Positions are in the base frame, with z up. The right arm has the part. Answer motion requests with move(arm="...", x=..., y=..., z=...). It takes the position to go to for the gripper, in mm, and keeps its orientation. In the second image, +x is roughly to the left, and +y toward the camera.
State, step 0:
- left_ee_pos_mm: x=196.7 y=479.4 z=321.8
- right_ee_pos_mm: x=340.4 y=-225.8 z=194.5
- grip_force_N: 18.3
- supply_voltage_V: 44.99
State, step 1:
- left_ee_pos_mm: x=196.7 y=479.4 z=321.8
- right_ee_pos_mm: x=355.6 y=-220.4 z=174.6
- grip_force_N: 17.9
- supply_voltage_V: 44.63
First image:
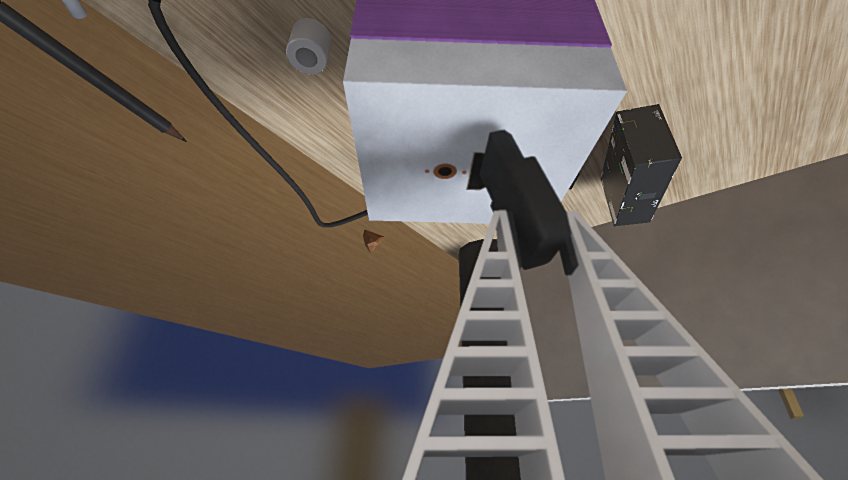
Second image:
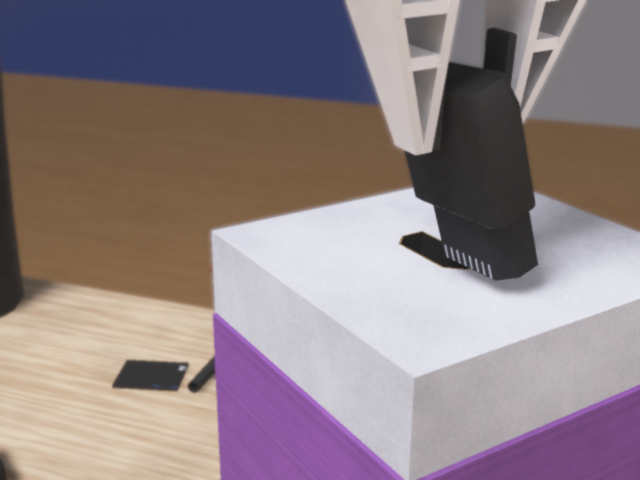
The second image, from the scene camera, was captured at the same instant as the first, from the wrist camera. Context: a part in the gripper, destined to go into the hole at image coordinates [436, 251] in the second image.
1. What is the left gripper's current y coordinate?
479.4
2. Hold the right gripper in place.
move(arm="right", x=355.6, y=-220.4, z=174.6)
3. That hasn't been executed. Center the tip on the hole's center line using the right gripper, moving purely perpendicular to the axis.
move(arm="right", x=364.9, y=-236.5, z=174.6)
